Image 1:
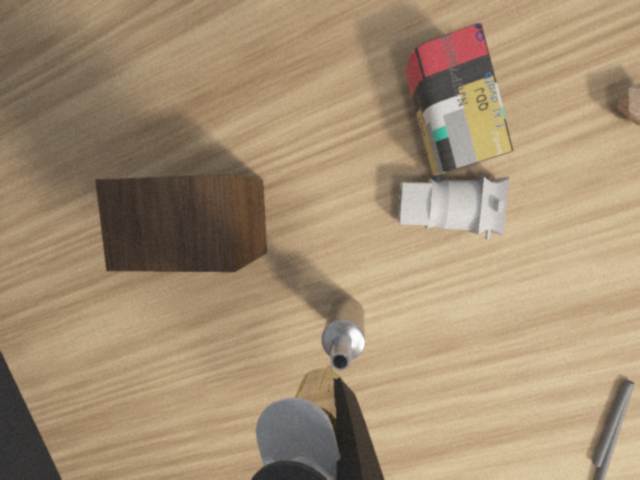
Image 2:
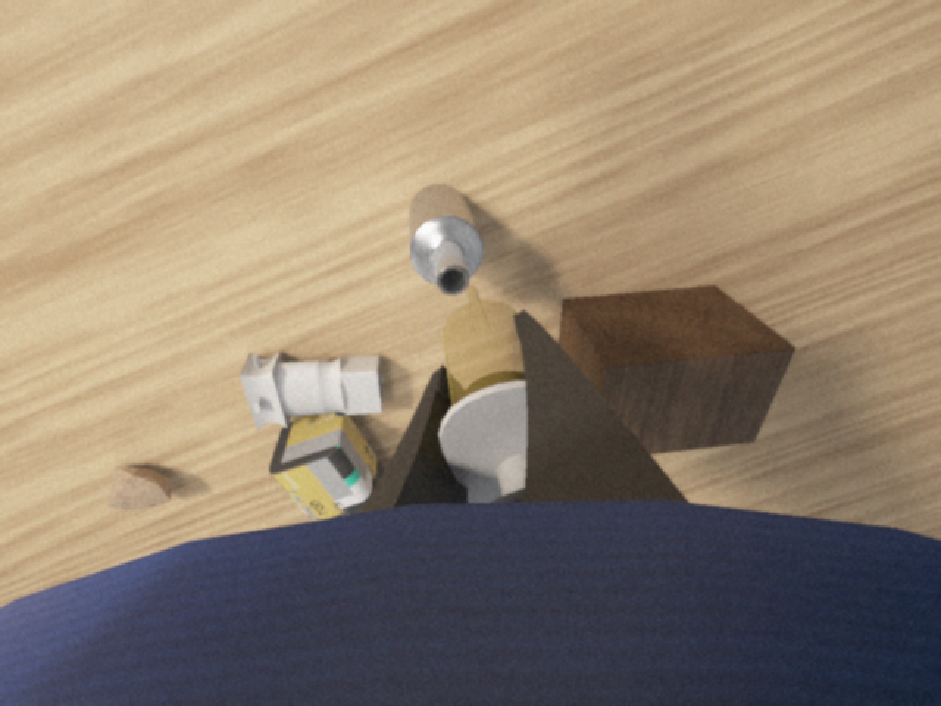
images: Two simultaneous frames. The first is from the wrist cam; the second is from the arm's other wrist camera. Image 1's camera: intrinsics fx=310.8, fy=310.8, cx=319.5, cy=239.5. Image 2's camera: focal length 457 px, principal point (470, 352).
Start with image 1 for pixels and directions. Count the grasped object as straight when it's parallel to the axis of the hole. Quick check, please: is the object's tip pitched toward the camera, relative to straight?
No
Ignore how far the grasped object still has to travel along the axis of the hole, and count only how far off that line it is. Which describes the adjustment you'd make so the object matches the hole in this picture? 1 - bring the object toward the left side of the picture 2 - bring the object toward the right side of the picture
2
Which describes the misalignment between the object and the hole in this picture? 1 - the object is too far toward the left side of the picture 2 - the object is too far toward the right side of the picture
1
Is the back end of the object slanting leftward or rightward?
It slants leftward.
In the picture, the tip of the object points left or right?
right
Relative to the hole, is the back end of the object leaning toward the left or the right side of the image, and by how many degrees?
Toward the left side, 1.8 degrees
